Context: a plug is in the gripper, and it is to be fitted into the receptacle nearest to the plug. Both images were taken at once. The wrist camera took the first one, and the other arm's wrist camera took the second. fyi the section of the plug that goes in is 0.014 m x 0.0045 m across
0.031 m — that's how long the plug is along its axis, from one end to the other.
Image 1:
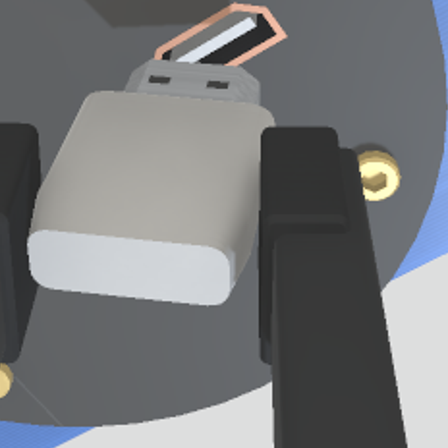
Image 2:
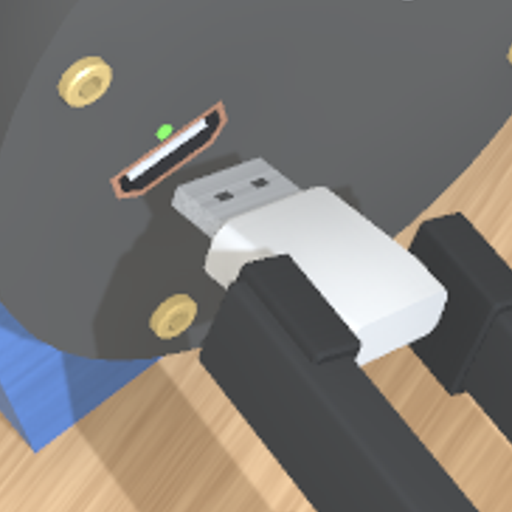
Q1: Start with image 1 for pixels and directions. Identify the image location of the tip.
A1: [196, 79]

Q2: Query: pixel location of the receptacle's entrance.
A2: [211, 48]

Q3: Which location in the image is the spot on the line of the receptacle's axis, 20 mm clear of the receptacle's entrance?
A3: [196, 138]

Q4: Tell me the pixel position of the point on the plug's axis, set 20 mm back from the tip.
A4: [156, 190]

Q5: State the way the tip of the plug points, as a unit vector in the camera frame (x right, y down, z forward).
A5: [0.13, -0.51, 0.85]

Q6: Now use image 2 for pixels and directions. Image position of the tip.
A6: [212, 185]

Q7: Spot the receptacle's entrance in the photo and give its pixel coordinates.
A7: [171, 154]

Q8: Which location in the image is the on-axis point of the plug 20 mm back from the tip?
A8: [328, 277]

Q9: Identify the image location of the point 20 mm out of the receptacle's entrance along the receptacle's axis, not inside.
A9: [268, 258]

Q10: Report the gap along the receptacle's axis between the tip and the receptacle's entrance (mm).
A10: 7

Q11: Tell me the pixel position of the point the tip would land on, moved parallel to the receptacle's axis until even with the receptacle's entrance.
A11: [179, 150]

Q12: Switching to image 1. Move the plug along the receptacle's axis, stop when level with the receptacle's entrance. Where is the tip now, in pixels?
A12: [201, 51]

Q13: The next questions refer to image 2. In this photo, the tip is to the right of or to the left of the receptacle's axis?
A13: Right

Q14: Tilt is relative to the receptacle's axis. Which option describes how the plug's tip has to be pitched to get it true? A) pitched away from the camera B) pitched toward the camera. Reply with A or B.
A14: A

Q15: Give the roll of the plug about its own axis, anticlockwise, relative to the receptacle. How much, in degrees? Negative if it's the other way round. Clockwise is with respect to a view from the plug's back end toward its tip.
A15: -35

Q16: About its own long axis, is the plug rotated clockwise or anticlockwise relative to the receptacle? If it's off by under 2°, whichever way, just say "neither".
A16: Clockwise

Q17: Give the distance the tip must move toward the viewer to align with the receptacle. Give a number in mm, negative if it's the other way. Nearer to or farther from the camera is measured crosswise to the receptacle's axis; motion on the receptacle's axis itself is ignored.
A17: 1

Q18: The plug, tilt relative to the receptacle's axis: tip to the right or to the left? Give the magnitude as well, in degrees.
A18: 7° left

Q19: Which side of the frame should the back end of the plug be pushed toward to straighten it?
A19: Left

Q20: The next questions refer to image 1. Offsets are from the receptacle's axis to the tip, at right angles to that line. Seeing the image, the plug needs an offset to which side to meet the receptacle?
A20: The right

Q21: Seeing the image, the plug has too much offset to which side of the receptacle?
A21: The left
